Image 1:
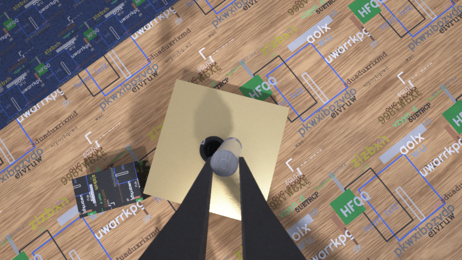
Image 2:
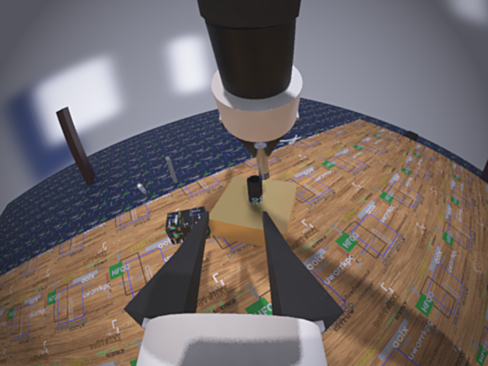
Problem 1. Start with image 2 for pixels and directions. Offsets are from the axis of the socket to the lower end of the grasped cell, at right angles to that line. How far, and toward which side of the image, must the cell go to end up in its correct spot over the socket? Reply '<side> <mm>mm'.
left 18mm

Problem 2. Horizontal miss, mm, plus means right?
18 mm

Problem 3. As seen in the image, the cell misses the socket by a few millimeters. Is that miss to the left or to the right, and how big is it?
To the right, 18 mm

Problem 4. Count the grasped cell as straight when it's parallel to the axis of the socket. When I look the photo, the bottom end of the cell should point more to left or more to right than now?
left

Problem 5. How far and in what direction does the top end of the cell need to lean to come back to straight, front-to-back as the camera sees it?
10.5° away from the camera

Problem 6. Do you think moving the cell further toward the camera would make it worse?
No
